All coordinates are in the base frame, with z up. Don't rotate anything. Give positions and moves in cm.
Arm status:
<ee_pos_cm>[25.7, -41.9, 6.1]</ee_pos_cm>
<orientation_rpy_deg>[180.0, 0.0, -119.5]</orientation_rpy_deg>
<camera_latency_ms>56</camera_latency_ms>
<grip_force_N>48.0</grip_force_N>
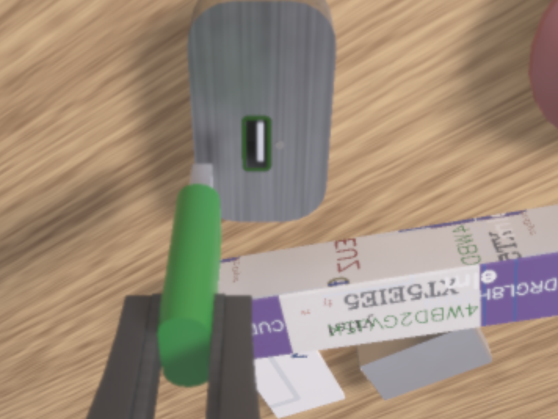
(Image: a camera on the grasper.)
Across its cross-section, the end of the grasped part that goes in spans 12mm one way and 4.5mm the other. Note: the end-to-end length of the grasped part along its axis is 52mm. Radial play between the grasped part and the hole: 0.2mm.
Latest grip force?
48.0 N
